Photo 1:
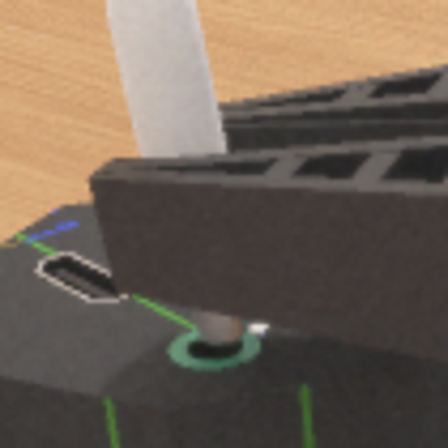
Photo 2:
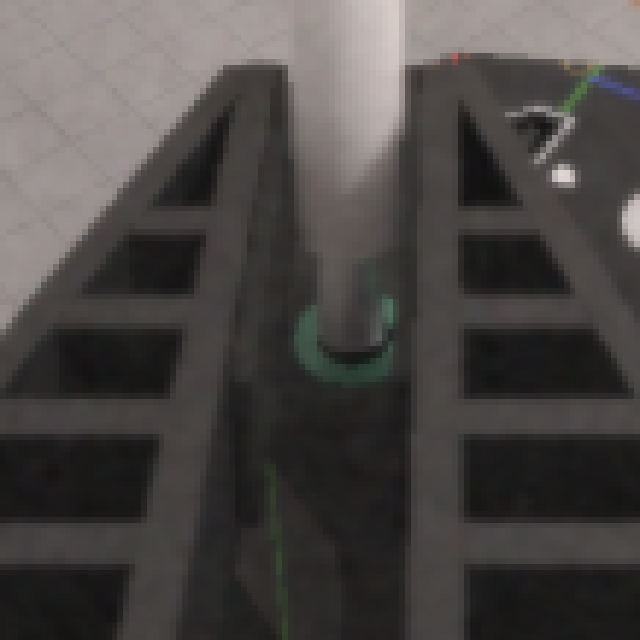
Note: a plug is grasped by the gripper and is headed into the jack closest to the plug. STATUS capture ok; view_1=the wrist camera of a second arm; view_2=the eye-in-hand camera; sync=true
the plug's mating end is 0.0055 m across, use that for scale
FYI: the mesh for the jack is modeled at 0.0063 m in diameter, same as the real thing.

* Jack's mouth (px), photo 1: [215, 348]
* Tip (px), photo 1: [225, 338]
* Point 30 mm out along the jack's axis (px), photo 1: [182, 82]
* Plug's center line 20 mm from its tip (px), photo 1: [186, 163]
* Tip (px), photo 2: [351, 337]
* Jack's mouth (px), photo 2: [354, 336]
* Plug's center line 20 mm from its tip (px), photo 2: [347, 129]
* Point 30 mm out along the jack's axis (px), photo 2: [338, 46]
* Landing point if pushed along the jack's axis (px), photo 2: [352, 349]
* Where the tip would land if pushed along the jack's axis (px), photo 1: [226, 349]
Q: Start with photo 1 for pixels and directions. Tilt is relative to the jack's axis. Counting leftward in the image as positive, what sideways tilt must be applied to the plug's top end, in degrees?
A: -5°
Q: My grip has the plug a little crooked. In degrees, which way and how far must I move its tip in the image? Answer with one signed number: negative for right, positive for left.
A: 5°
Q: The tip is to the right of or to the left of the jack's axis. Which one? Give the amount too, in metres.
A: 0.0012 m right
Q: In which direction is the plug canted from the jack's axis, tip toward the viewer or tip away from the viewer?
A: Toward
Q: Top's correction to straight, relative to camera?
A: 4° toward the camera.
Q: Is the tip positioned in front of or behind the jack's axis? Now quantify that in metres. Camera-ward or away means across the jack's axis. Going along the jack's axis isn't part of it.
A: 0.0007 m in front
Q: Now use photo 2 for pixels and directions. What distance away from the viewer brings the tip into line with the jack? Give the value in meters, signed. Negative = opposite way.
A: 0.0014
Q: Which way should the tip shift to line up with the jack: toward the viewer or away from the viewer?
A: Away
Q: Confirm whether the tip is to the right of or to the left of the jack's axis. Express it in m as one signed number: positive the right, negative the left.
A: -0.0002
